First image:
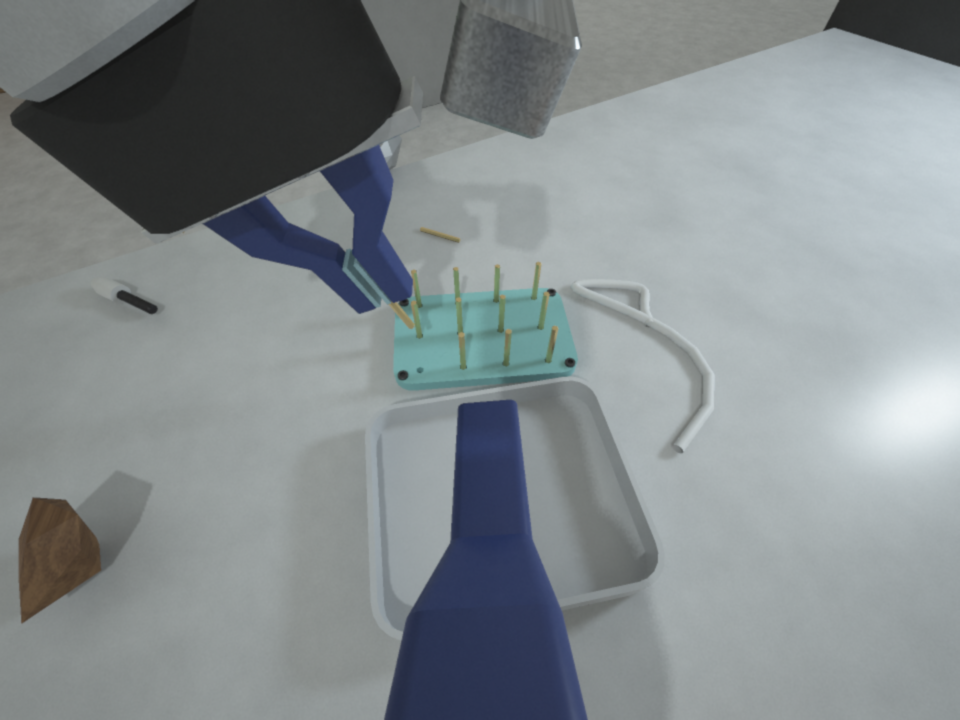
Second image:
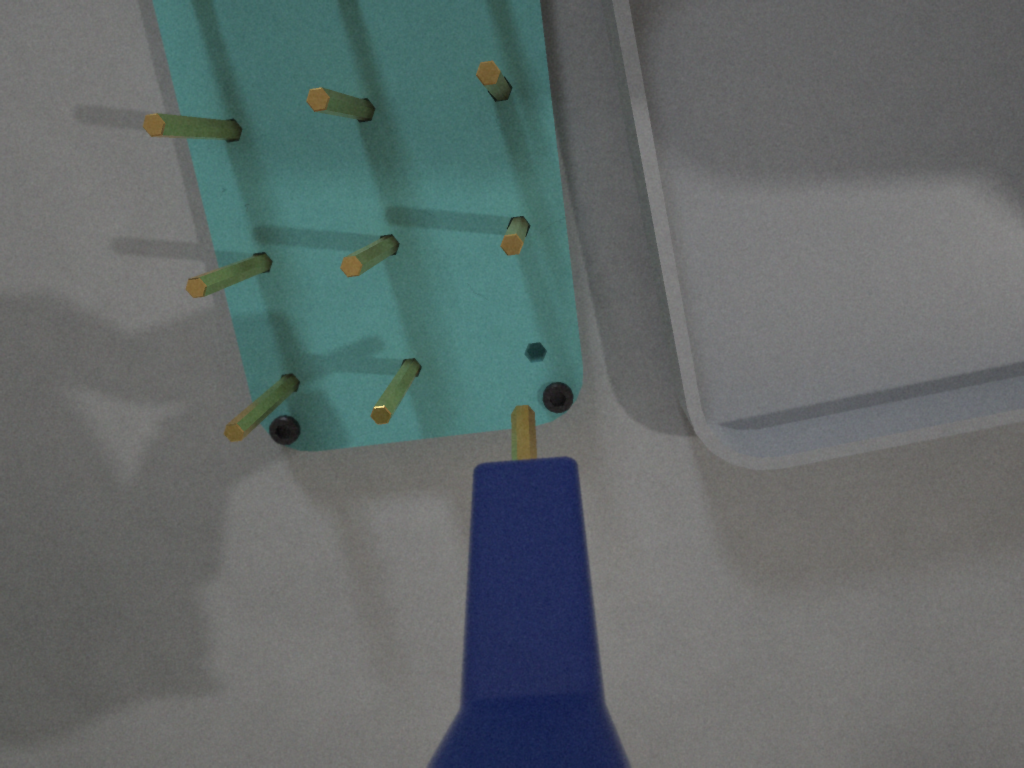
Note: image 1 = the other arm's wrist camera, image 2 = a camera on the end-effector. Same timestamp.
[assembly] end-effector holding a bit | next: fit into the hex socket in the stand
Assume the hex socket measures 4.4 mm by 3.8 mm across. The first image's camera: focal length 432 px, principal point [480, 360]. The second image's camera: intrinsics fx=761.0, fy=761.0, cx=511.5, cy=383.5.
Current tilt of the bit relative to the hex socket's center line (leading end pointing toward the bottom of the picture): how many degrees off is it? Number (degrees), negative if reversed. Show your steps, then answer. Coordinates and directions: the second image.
Leading end at [522, 412]
10 mm back along its center line: [524, 459]
If it were straight, that would be at [520, 436]
The difference has a component of 25.0 px toward the bottom of the picture
At about 6.84 px/mm, that's 25.0 / 6.84 = 3.7 mm
Its back end leans asin(3.7 / 10) = 22° that way, so its leading end points toward the top of the picture
So: -22
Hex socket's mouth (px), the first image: [420, 370]
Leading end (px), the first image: [412, 326]
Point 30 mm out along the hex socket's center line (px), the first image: [413, 335]
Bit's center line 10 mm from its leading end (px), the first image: [401, 314]
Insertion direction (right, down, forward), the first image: [0.00, 0.59, 0.81]
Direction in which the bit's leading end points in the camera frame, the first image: [0.37, 0.52, 0.77]
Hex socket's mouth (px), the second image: [535, 352]
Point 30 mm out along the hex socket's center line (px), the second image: [532, 401]
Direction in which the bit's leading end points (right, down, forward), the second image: [-0.01, -0.62, 0.79]
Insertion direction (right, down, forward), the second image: [0.04, -0.29, 0.96]
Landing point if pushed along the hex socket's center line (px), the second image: [528, 352]
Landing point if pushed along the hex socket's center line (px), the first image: [420, 368]
